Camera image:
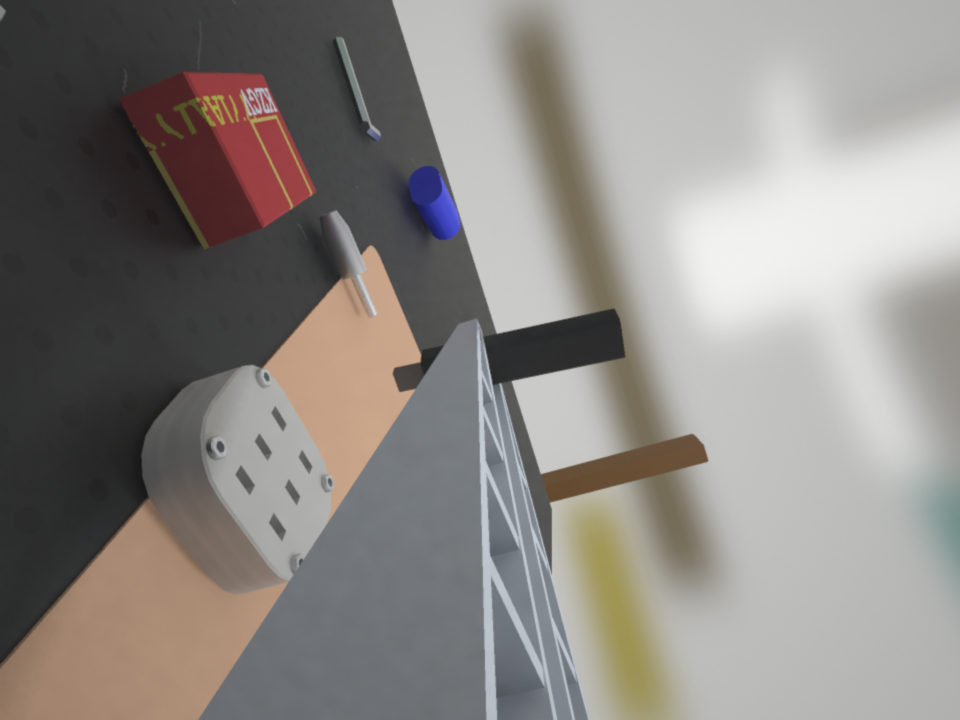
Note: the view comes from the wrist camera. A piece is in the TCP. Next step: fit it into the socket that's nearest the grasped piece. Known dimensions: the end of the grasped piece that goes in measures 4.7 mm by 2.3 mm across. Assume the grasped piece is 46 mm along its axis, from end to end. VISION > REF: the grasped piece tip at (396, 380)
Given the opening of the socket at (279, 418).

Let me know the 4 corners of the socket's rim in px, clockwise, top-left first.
(275, 405), (286, 424), (282, 431), (271, 412)
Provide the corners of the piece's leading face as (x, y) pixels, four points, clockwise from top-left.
(393, 367), (400, 386), (399, 392), (392, 373)
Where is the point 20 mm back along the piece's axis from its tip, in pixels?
(491, 360)
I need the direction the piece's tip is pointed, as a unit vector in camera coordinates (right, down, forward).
[-0.97, 0.21, 0.11]
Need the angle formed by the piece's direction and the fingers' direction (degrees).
90°
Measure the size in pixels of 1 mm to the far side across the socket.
2.5
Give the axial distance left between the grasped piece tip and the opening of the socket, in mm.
26.7 mm
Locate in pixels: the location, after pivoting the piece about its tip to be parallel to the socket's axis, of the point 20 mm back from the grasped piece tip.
(488, 351)
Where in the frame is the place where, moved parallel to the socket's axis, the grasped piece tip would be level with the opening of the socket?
(280, 415)
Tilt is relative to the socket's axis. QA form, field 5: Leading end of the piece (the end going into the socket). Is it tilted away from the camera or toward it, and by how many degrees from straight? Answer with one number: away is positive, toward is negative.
-2°
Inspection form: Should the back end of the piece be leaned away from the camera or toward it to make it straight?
The back end should be leaned 2° toward the camera.
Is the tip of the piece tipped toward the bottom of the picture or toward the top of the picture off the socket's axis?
up
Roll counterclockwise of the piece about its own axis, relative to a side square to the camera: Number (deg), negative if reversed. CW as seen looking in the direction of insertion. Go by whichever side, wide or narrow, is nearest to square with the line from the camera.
28
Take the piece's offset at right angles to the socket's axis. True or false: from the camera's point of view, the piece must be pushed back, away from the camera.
False
